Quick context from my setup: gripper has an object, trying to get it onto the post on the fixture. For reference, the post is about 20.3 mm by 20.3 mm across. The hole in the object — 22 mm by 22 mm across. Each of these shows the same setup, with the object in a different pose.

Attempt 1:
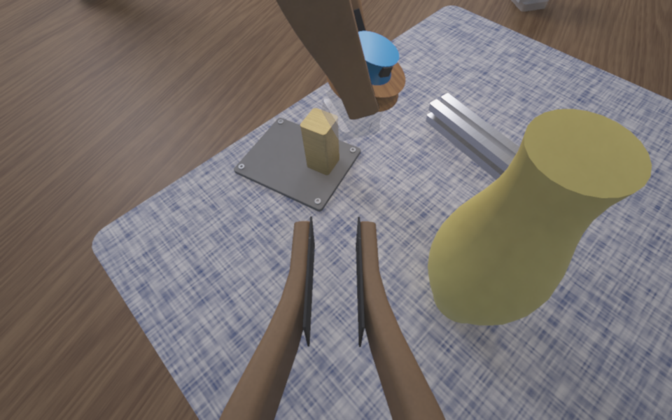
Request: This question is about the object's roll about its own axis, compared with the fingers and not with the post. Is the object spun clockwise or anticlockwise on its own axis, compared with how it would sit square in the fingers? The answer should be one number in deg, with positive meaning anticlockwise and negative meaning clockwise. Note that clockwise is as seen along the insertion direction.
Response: 28

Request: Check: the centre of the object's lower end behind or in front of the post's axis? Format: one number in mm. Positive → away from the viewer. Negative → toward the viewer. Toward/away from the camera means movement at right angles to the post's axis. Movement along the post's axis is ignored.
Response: -10.0

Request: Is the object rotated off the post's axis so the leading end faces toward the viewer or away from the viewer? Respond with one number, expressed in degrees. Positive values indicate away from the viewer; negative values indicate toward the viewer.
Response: 1

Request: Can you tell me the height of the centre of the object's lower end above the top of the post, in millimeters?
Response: 7.8 mm

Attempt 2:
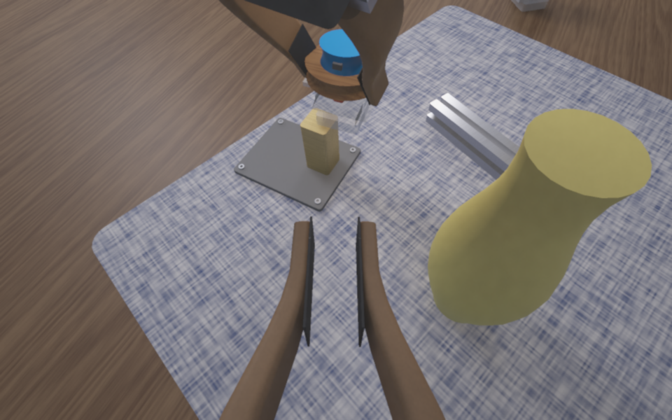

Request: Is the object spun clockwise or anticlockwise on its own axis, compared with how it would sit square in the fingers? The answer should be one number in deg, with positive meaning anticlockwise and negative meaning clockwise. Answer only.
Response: 13

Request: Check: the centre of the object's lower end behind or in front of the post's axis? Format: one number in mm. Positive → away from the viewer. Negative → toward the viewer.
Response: 2.1

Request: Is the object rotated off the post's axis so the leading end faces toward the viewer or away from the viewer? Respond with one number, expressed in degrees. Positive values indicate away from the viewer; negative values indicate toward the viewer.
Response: 0

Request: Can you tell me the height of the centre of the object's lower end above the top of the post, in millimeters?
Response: 1.5 mm

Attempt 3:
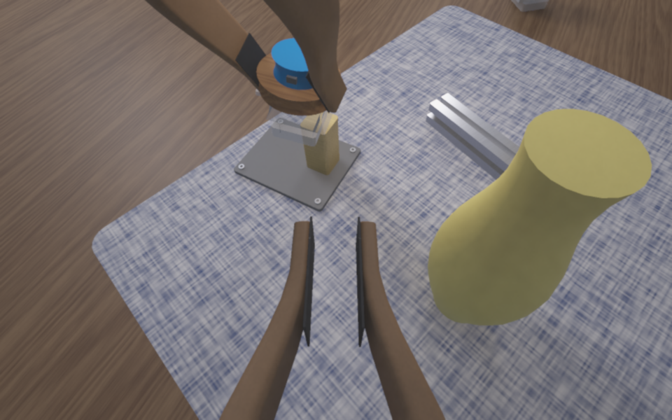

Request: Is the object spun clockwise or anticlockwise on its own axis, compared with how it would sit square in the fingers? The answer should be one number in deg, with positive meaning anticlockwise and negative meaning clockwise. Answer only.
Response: 14

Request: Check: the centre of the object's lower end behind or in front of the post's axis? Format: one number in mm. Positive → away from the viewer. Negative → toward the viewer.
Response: -9.1

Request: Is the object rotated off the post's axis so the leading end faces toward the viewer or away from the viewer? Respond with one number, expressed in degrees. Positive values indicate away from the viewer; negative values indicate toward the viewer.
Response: 3

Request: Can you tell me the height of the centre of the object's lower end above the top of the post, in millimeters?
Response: 6.7 mm

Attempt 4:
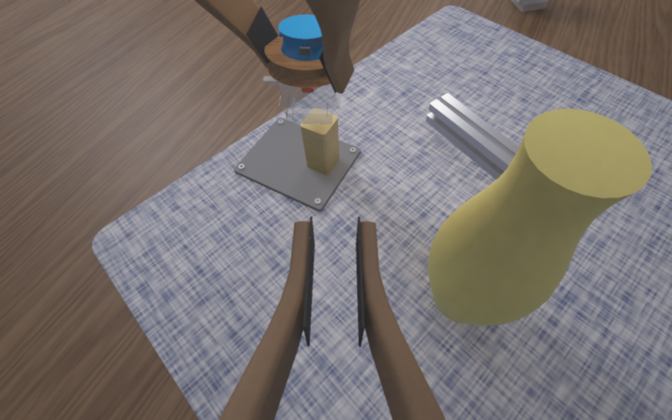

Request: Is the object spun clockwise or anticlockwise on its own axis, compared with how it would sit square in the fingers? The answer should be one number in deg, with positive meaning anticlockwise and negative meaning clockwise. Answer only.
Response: 28

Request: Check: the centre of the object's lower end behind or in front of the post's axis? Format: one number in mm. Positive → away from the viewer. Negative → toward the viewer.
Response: -2.7

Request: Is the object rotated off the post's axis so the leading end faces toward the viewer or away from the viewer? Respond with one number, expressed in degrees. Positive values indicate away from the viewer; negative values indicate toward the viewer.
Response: -4

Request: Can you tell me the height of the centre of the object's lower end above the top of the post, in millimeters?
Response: 13.2 mm

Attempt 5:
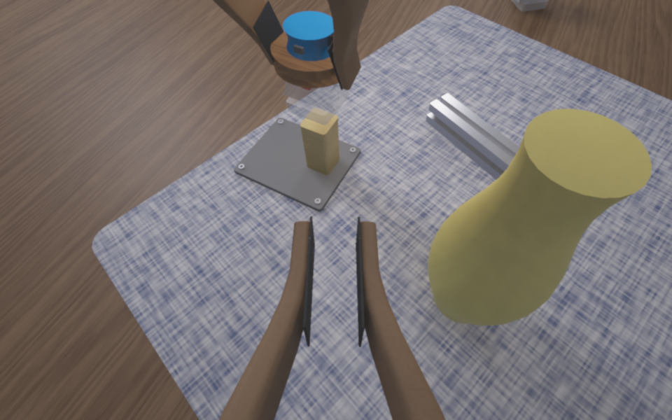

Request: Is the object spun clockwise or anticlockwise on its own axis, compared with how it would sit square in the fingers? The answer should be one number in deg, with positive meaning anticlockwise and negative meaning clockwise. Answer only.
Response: 0

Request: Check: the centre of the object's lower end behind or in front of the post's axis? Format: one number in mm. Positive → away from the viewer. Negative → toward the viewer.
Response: 0.0

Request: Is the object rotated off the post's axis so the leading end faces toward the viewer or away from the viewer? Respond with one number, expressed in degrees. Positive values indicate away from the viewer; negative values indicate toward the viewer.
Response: 0

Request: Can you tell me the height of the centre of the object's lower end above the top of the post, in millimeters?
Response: 14.2 mm

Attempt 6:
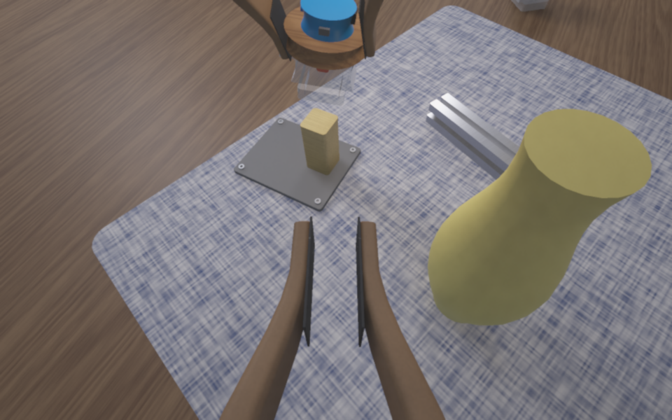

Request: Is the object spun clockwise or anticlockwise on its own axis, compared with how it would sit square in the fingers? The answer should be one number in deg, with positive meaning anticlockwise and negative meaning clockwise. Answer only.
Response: 0

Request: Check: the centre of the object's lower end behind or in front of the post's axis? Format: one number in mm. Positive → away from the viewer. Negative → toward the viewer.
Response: 7.3

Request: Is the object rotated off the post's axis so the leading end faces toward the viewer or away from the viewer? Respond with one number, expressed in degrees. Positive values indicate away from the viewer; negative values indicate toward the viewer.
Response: 4

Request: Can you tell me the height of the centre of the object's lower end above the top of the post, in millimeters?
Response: 22.0 mm

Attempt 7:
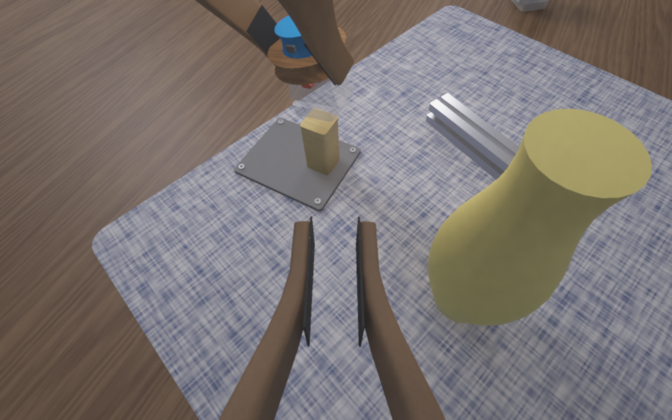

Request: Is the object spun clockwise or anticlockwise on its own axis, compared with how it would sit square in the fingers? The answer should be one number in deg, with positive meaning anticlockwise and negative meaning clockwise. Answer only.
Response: 9

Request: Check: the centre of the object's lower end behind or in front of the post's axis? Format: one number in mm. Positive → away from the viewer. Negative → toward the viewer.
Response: 0.6

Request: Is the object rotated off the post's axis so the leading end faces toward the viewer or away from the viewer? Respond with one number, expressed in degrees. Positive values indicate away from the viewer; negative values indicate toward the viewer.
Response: -5

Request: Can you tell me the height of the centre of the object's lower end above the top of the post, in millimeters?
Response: 13.7 mm

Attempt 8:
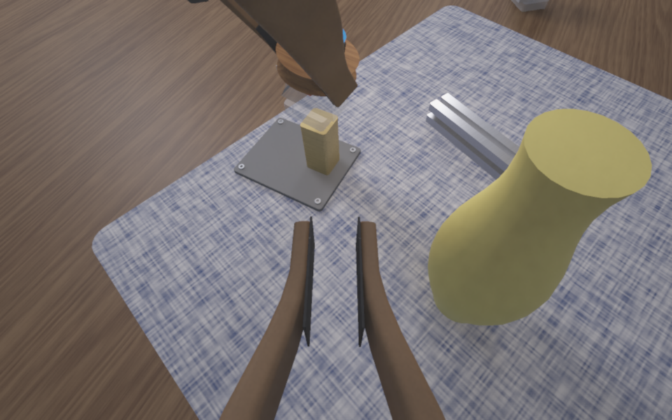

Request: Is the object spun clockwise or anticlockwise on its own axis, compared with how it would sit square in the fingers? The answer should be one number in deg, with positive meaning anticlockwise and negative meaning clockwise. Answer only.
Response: 20

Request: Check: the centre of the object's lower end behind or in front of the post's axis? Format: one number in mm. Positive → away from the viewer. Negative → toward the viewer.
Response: -3.2

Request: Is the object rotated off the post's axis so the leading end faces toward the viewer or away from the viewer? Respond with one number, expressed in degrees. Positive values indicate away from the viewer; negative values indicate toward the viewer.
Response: 3

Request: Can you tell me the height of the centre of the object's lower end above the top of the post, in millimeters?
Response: 13.4 mm
